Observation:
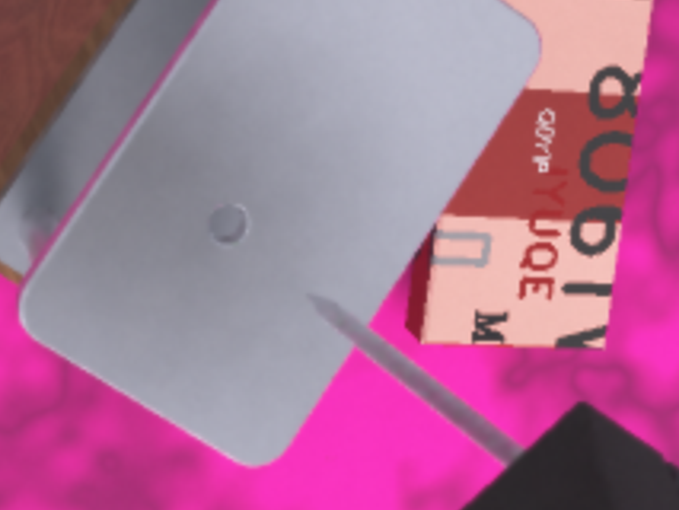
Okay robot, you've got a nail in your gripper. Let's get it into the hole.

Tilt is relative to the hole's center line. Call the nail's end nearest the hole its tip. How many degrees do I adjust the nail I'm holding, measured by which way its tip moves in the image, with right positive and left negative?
13.4°
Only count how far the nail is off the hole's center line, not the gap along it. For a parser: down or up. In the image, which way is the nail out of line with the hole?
down
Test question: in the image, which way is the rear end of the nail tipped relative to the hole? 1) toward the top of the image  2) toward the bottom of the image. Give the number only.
2
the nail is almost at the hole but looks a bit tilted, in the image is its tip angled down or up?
its tip is angled up.
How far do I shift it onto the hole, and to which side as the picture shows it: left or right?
4.9 mm to the left
